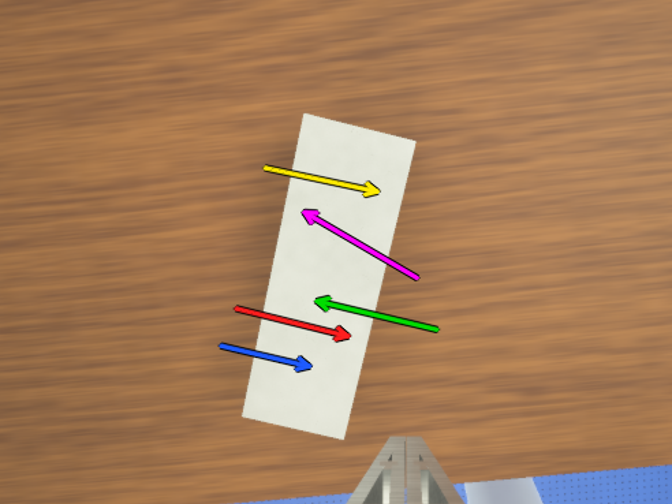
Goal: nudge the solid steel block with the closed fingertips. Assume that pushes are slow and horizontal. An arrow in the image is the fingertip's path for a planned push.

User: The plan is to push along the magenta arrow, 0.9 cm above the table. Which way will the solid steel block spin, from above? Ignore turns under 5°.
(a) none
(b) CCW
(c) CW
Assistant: b
